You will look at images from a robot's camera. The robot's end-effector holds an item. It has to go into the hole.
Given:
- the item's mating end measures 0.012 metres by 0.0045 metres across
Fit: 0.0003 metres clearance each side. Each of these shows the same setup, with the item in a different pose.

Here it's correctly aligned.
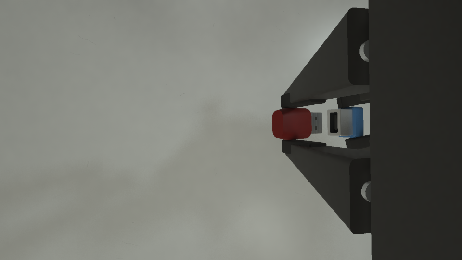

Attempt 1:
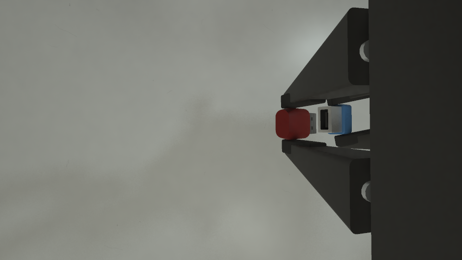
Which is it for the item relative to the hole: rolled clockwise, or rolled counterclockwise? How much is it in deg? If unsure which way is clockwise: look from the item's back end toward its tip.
0°
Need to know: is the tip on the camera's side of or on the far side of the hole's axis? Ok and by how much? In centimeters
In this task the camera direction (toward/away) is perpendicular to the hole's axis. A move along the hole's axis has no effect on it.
Far side, 0.08 cm
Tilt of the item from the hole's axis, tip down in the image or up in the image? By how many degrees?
Down, 1°
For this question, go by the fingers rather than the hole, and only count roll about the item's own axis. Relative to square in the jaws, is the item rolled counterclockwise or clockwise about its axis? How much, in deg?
0°

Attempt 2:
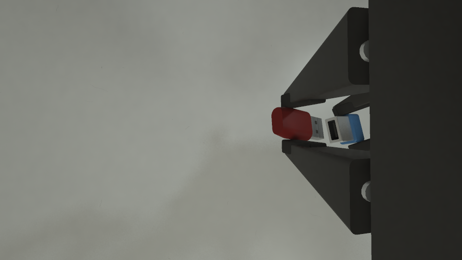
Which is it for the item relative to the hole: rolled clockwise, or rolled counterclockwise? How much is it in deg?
Counterclockwise, 1°
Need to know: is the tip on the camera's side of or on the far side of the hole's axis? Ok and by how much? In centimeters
Camera's side, 0.56 cm
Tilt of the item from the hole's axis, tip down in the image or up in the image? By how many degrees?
Down, 10°
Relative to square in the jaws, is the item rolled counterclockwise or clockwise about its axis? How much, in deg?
Counterclockwise, 14°

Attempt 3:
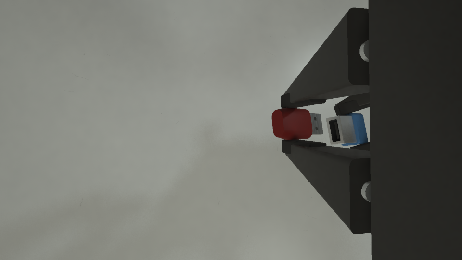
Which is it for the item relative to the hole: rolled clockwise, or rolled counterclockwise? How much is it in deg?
Clockwise, 1°
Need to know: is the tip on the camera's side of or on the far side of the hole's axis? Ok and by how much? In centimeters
Far side, 0.36 cm
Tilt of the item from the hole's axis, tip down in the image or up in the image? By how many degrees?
Down, 2°
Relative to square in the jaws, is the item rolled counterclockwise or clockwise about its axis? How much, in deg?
Counterclockwise, 9°

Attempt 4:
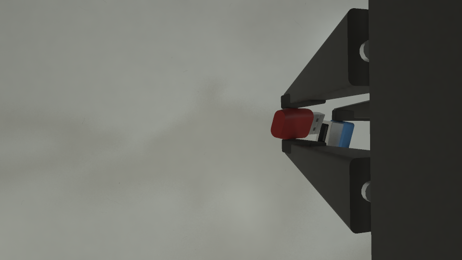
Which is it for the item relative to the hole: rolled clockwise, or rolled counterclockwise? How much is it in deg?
Clockwise, 10°
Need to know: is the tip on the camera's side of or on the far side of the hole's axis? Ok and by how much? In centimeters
Camera's side, 0.62 cm
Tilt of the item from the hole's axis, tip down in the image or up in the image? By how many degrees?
Up, 6°
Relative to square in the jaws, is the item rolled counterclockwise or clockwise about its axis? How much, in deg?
Clockwise, 22°

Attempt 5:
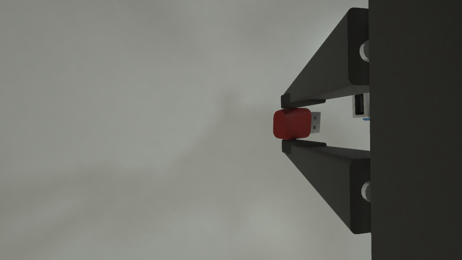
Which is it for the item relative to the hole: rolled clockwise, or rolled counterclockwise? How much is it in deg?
Clockwise, 7°
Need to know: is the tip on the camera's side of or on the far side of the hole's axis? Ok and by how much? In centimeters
Far side, 0.91 cm
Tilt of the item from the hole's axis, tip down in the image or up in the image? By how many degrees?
Up, 1°
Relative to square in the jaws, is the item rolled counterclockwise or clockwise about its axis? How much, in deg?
Clockwise, 6°

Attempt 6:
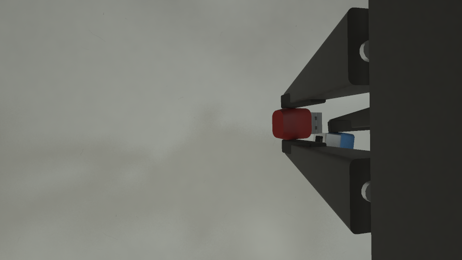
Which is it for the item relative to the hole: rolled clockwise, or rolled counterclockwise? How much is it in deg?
Counterclockwise, 2°
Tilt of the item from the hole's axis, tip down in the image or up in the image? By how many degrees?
Up, 7°
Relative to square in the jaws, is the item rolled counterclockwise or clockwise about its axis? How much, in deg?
0°
